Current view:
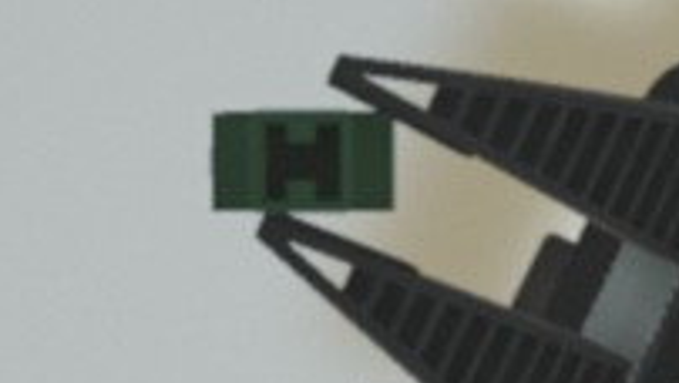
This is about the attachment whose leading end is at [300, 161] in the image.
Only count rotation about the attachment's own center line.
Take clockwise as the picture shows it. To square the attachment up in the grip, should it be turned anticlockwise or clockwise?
clockwise

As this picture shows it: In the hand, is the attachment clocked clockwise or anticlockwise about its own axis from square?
anticlockwise

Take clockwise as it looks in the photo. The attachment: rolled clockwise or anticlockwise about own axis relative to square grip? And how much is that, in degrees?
anticlockwise, 25°
